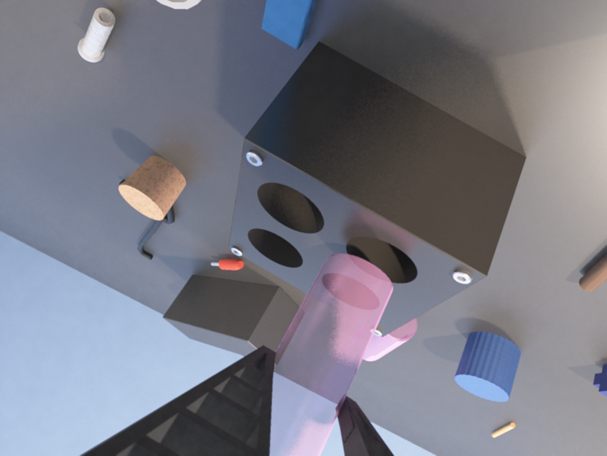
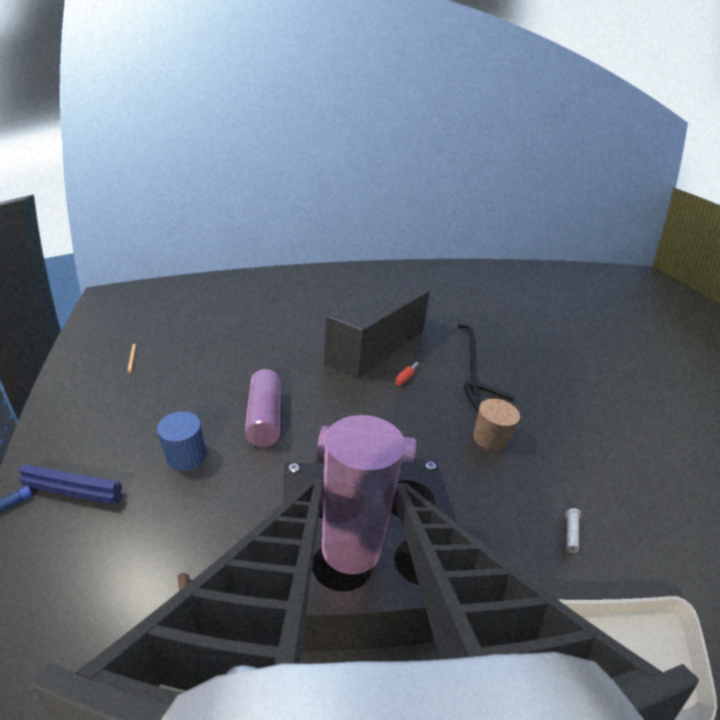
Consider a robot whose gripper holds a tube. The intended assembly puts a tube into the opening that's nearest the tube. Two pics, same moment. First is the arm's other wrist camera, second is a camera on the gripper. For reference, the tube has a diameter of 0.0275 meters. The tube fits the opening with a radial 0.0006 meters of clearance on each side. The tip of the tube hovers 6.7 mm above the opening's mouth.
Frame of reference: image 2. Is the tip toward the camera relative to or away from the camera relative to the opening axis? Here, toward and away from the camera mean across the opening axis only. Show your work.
Image 2: tip at (351, 549), opening at (342, 565)
Image 1: tip at (359, 273), opening at (380, 261)
Let g be the gap along the axis, d the offset away from image 2's camera, and s the offset to the right in image 2
s ≈ 3.5 mm
In image 2 it looks 7.9 mm out along the axis: 0.49 g + 0.87 d - 0.02 s = 7.9
In image 1 it looks 7.8 mm out along the axis: 0.88 g + 0.45 d - 0.16 s = 7.8
Solving: g = 6.8 mm, d = 5.4 mm
Final answer: away

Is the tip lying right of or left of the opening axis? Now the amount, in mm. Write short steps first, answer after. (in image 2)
Tip at (351, 549), opening at (342, 565)
Gap along the axis ≈ 6.7 mm
Pushed straight in, it lands at (350, 556)
Its miss has a component of 7.4 px right
Scale that way ≈ 2.11 px/mm
Offset = 7.4 / 2.11 = 3.5 mm
Final answer: right, 3.5 mm

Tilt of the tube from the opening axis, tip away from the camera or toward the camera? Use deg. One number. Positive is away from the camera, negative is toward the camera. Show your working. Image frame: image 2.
If it were straight, the tube would be seen about 32° from end-on
It's seen about 32° from end-on
Its rear end leans 32 - 32 = 0°
Final answer: 0
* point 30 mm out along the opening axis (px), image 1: (348, 329)
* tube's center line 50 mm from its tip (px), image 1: (299, 396)
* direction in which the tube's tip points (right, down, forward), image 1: [0.45, -0.76, 0.46]
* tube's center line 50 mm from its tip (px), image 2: (360, 481)
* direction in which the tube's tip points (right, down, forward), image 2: [-0.08, 0.85, 0.53]
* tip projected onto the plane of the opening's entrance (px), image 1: (366, 259)
